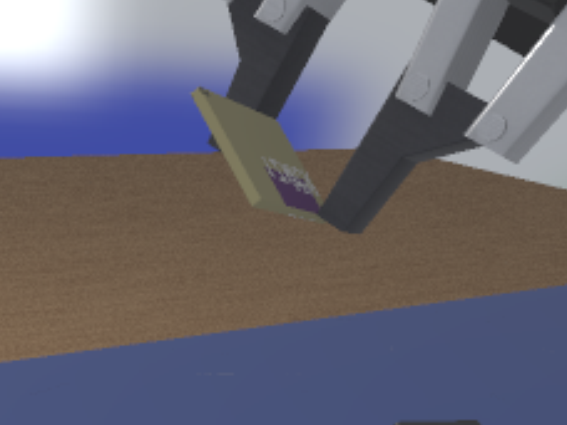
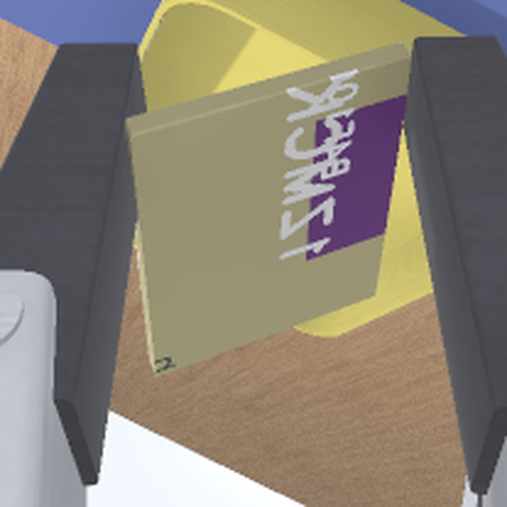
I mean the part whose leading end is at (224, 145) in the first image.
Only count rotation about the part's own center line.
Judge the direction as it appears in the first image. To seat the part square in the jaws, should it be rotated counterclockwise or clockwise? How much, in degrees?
counterclockwise, 25°
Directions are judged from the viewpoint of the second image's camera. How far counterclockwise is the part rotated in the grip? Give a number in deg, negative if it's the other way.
25
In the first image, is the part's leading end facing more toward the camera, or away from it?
toward
